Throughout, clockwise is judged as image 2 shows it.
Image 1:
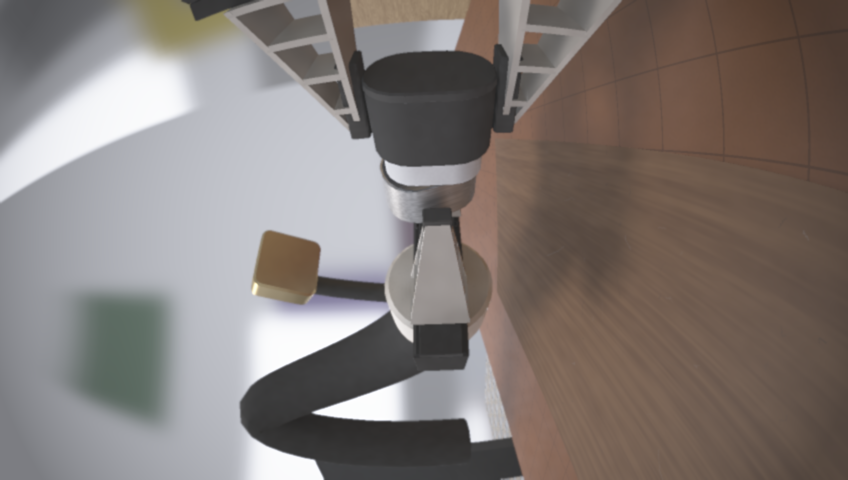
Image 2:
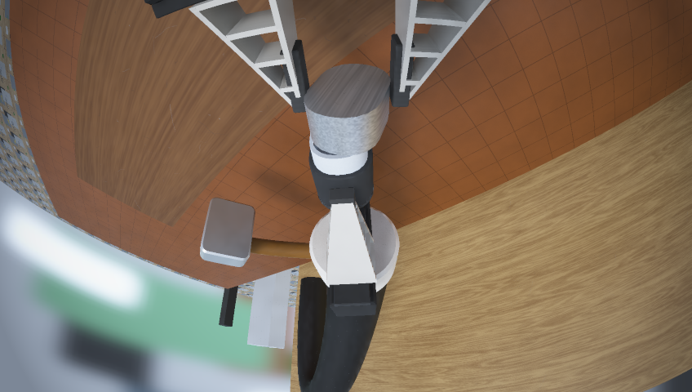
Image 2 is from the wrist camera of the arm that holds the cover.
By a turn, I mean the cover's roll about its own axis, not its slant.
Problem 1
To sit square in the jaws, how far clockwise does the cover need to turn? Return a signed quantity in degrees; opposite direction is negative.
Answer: -22.1
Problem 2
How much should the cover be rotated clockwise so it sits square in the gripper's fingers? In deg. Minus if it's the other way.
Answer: -22.1
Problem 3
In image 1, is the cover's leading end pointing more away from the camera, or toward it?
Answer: Toward
